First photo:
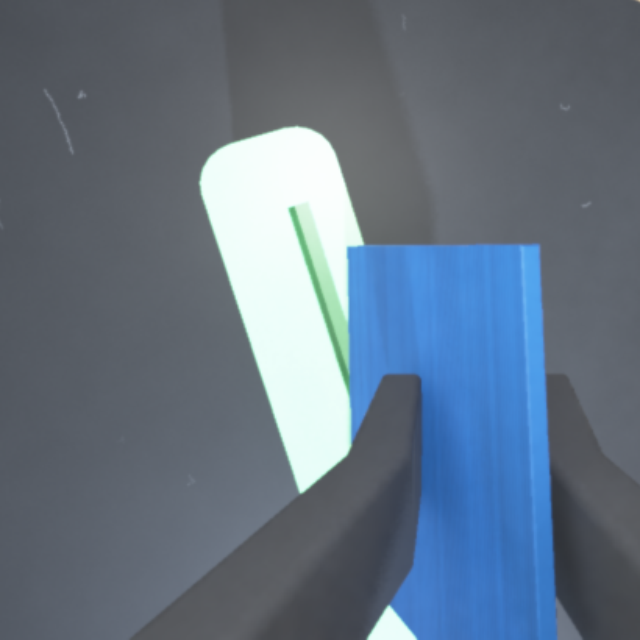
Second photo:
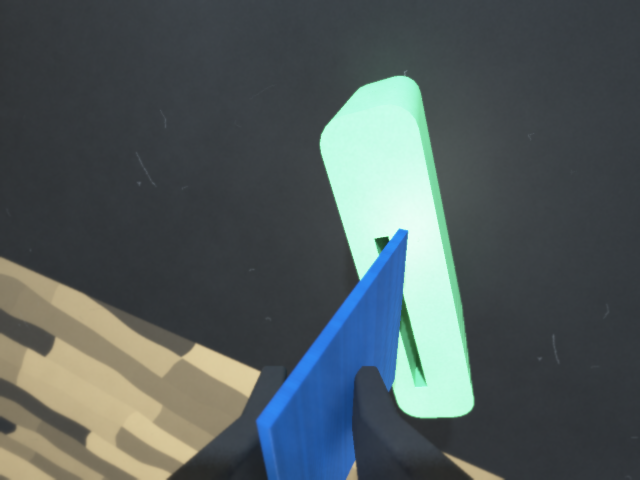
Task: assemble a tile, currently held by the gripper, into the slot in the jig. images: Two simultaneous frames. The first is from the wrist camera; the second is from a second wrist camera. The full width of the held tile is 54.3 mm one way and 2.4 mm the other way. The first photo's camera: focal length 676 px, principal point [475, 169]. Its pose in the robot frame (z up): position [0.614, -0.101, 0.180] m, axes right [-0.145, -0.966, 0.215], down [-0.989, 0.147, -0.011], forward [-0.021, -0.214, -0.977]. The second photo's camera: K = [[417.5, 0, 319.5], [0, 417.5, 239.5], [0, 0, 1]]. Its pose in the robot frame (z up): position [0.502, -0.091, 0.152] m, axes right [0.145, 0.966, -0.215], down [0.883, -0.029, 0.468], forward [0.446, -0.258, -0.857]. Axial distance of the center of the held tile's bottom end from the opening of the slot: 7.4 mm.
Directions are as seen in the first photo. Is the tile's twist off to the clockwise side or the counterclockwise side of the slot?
clockwise

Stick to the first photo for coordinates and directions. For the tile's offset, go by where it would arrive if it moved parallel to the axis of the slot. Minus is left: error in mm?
1.1 mm

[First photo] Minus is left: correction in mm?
-1.1 mm

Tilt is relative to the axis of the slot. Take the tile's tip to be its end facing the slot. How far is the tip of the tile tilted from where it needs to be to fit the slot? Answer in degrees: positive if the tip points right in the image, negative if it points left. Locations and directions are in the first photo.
-17°

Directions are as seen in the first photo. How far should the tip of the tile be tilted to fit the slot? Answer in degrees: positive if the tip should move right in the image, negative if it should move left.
+17°

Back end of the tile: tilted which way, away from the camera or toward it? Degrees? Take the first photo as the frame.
Toward the camera, 3°

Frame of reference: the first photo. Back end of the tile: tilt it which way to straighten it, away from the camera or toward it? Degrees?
Away from the camera, 3°

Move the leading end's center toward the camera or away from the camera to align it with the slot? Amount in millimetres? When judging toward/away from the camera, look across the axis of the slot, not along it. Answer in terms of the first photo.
Toward, 8.0 mm

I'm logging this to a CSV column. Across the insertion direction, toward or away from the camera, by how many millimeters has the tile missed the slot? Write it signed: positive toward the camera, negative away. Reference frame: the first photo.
-8.0
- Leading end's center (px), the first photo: [355, 399]
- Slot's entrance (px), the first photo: [343, 345]
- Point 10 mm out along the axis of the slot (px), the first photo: [344, 360]
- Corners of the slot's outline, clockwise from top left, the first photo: [287, 207], [307, 201], [397, 480], [378, 488]
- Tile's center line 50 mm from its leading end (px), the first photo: [503, 485]
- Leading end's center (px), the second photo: [396, 312]
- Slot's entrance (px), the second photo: [402, 319]
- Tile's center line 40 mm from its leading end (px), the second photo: [327, 433]
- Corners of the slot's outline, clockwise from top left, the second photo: [374, 239], [388, 236], [427, 387], [415, 387]
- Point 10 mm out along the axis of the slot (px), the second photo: [401, 342]
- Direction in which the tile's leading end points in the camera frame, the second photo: [0.49, -0.49, 0.72]
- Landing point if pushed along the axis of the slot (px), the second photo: [398, 297]
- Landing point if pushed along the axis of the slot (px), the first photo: [354, 386]

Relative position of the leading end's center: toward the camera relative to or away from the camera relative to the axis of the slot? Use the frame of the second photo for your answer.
Toward

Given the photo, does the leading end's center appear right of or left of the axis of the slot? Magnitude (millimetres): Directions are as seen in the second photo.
Left, 1.8 mm

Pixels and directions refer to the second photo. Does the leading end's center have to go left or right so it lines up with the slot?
Right

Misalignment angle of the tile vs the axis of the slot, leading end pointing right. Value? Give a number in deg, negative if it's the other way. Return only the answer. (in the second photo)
+17

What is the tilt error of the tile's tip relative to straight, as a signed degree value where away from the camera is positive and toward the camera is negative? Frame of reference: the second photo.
-5°

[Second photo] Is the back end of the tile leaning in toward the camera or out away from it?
away
